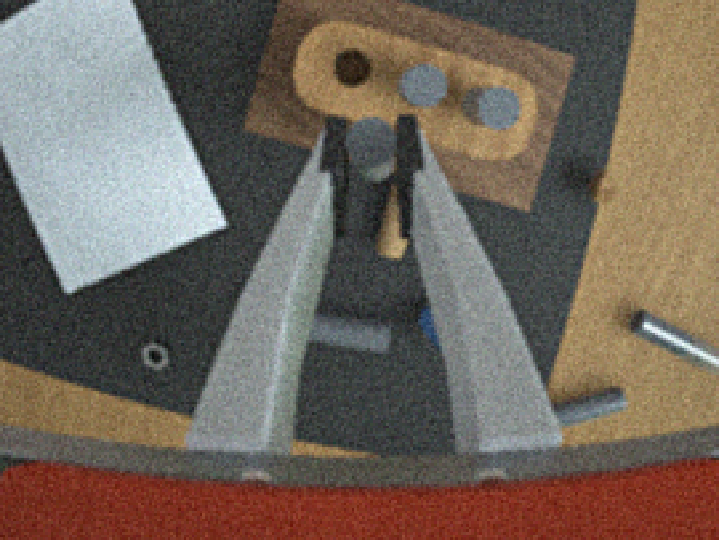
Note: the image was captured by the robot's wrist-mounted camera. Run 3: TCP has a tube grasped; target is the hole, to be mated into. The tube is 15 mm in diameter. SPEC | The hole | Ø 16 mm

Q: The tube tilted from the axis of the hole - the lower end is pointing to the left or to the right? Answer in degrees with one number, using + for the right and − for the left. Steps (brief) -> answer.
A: Lower end at (373, 162)
50 mm back along its center line: (372, 147)
If it were straight, that would be at (374, 179)
The difference has a component of 2.3 px to the left
At about 3.14 px/mm, that's 2.3 / 3.14 = 0.7 mm
Its back end leans asin(0.7 / 50) = 1° that way, so its lower end points to the right
=> 1
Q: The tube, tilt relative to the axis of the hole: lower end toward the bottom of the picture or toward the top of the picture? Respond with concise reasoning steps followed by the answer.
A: Lower end at (373, 162)
50 mm back along its center line: (372, 147)
If it were straight, that would be at (374, 179)
The difference has a component of 31.5 px toward the top of the picture
At about 3.12 px/mm, that's 31.5 / 3.12 = 10.1 mm
Its back end leans asin(10.1 / 50) = 12° that way, so its lower end points toward the bottom of the picture
=> down
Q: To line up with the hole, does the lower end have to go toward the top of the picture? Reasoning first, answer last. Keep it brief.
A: Lower end at (373, 162), hole at (352, 67)
Gap along the axis ≈ 2.7 mm
Pushed straight in, it lands at (373, 161)
Its miss has a component of 93.9 px toward the bottom of the picture
Scale that way ≈ 2.49 px/mm
Offset = 93.9 / 2.49 = 37.7 mm
=> yes
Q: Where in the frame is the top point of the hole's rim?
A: (352, 47)
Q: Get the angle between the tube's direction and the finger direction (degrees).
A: 34
